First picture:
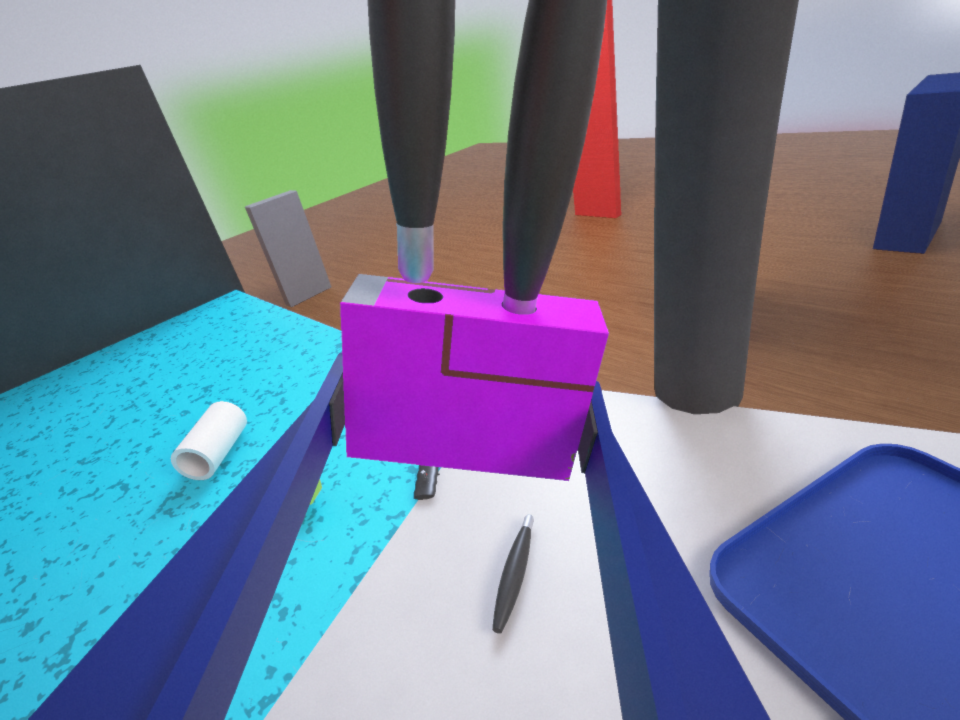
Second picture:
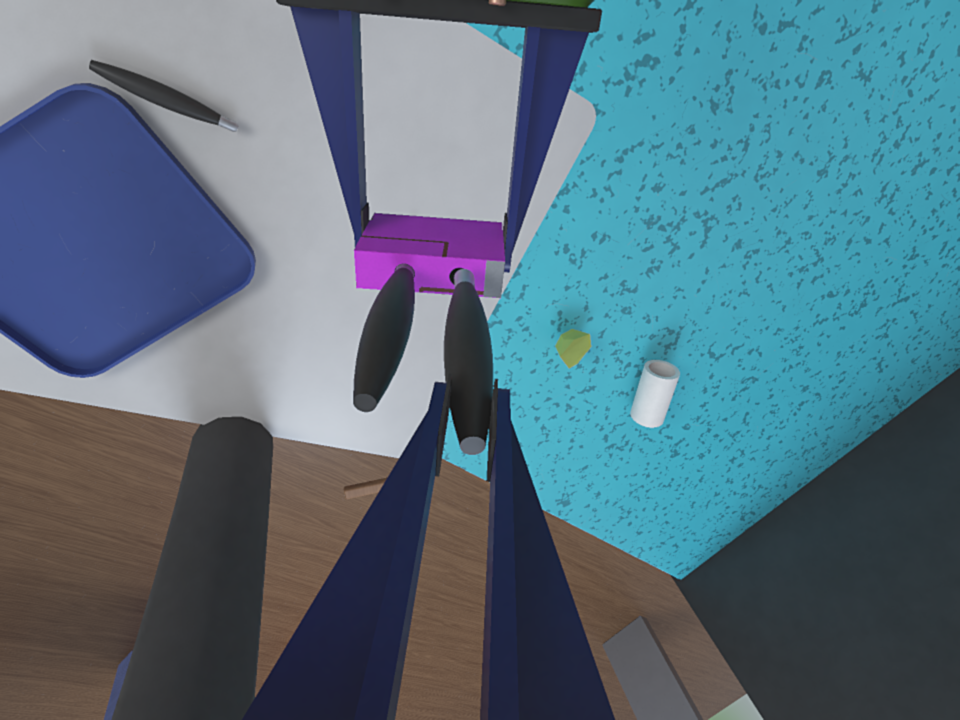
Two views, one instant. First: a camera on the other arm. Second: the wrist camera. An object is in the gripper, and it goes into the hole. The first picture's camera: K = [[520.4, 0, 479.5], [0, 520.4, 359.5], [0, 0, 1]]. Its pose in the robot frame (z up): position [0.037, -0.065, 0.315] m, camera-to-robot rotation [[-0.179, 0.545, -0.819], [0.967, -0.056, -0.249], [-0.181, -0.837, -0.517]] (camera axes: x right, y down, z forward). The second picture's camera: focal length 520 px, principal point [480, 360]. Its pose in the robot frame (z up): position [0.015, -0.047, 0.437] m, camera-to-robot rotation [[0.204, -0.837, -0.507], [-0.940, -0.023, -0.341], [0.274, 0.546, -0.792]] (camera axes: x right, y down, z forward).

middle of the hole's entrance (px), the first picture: [425, 295]
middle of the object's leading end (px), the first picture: [416, 278]
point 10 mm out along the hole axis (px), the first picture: [427, 249]
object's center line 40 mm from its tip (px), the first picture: [412, 37]
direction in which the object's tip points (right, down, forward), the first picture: [-0.05, 0.87, 0.50]
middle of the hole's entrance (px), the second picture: [459, 277]
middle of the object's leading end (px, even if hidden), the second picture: [464, 275]
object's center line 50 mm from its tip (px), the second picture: [468, 361]
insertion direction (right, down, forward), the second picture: [0.01, -0.56, 0.83]
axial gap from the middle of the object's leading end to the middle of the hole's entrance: 4.9 mm
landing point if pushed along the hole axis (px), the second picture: [464, 269]
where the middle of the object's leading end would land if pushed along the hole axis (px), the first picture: [415, 301]
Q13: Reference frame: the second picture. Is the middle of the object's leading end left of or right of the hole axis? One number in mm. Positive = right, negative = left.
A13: 1.6
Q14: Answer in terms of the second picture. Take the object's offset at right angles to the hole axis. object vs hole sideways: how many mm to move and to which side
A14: 1.6 mm, left
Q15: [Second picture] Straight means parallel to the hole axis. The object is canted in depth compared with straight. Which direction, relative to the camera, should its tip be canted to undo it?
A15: Away from the camera
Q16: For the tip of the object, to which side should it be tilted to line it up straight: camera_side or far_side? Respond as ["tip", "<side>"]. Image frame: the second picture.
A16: ["tip", "far_side"]
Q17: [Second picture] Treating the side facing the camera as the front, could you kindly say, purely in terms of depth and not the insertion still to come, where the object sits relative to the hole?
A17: In front of it
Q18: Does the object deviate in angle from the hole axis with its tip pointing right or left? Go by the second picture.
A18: left
